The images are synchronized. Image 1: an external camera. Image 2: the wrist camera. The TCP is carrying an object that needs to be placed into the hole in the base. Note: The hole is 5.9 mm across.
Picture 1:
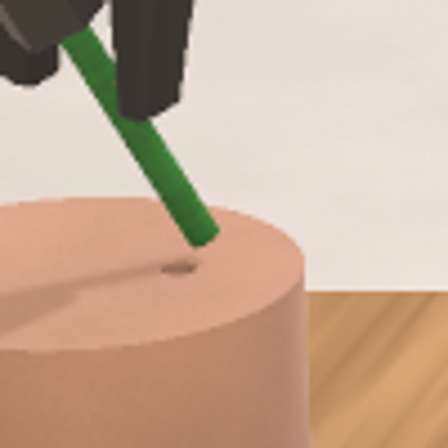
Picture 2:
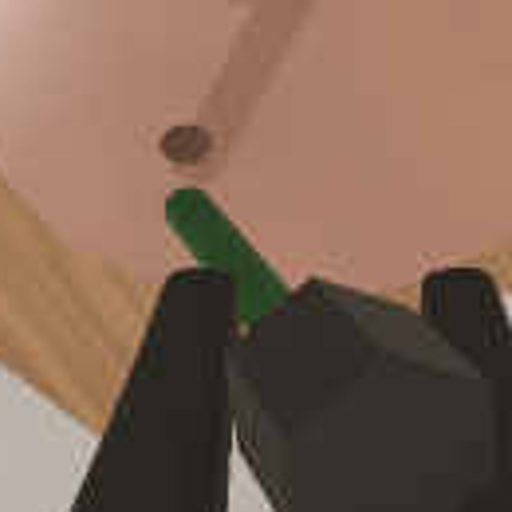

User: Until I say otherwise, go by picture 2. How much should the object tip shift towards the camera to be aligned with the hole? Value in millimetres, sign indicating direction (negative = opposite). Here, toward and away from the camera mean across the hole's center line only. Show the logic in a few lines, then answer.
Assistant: Picture 2: tip at [188, 209], hole at [186, 144]
Picture 1: tip at [204, 236], hole at [178, 268]
Let g be the gap along the axis, d the offset away from picture 2's camera, and s the offset to the right in picture 2
s ≈ -0.3 mm
In picture 2 it looks 7.2 mm out along the axis: 0.67 g + 0.74 d = 7.2
In picture 1 it looks 5.0 mm out along the axis: 0.94 g + 0.25 d + 0.21 s = 5.0
Solving: g = 3.7 mm, d = 6.4 mm
=> 6.4
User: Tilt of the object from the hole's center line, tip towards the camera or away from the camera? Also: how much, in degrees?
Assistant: Away, 26°
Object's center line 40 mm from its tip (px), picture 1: [83, 46]
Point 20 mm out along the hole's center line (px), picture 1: [173, 150]
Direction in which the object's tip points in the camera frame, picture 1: [0.50, 0.73, 0.47]
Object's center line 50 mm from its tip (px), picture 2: [337, 395]
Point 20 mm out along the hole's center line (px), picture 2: [195, 278]
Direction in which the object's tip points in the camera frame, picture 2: [-0.33, -0.36, 0.87]
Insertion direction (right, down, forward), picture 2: [-0.11, -0.75, 0.65]
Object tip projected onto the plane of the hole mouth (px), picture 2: [186, 187]
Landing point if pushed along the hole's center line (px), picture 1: [205, 257]
